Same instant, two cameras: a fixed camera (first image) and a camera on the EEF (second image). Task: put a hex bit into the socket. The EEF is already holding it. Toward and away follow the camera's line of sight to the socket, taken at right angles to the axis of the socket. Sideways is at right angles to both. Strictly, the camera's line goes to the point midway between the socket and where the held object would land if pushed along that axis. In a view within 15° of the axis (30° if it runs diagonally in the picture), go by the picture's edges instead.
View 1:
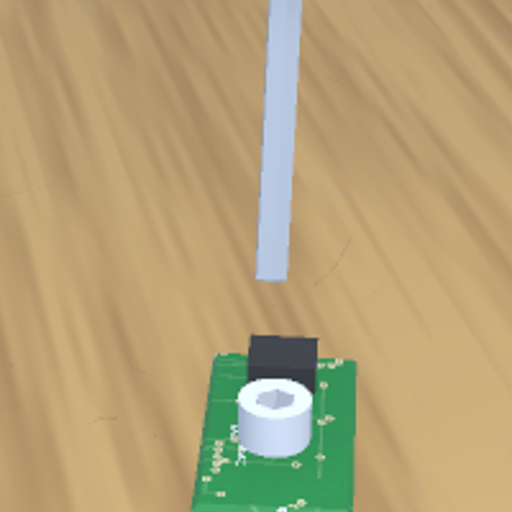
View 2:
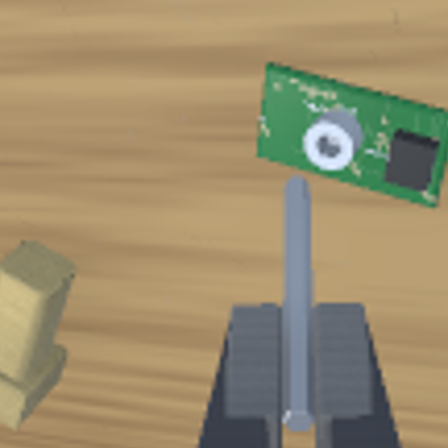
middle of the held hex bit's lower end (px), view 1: [270, 280]
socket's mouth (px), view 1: [275, 398]
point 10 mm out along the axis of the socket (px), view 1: [276, 338]
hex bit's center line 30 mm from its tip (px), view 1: [282, 53]
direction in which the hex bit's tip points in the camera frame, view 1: [-0.08, 0.95, 0.29]
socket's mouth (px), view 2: [328, 146]
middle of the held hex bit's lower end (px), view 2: [297, 185]
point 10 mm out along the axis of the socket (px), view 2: [312, 168]
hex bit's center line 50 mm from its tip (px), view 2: [298, 370]
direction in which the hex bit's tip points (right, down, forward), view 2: [0.00, -0.59, 0.81]
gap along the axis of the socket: 19.1 mm
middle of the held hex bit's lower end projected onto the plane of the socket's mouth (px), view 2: [329, 142]
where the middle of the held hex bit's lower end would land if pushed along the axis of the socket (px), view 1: [268, 397]
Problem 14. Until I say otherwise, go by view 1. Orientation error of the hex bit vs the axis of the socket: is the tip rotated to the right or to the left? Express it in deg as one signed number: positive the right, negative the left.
-2
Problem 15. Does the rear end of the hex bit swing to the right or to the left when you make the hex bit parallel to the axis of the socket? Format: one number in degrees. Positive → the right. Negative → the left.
-2
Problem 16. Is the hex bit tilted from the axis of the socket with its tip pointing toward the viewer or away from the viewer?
toward
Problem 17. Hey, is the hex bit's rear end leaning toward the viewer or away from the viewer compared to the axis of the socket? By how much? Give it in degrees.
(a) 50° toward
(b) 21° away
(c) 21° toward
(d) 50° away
b
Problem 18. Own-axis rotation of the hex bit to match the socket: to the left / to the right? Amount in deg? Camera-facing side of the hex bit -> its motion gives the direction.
Unclear from this view: somewhere between 22° left and 11° right. A closer look or another angle would help.
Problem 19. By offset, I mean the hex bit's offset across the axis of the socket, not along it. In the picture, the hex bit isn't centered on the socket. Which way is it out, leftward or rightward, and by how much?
Leftward, 1.0 mm
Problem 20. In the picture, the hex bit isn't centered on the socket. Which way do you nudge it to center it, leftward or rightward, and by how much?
Rightward, 1.0 mm
